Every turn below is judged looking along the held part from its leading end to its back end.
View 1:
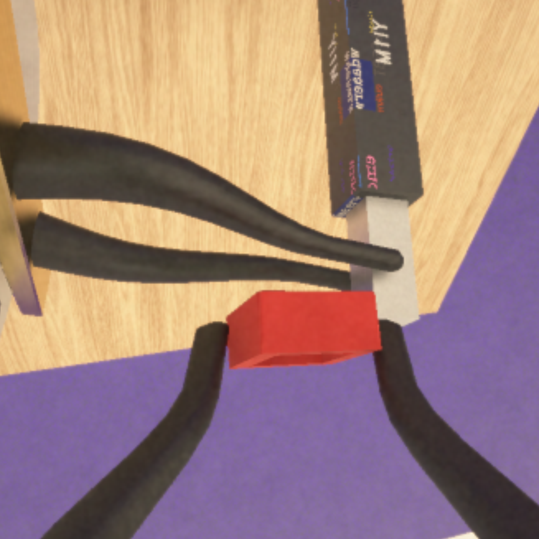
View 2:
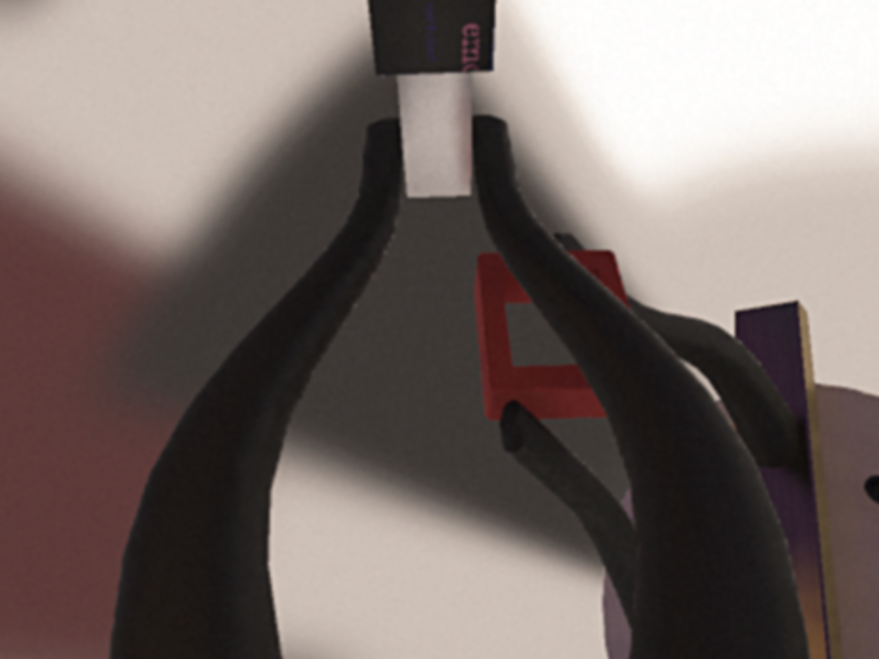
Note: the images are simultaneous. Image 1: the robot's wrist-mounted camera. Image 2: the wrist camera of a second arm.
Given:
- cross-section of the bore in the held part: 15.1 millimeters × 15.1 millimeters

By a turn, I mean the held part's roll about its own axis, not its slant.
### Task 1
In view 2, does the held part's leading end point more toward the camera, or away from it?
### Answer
Toward

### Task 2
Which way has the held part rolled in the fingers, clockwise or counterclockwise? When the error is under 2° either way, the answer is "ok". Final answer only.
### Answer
Counterclockwise
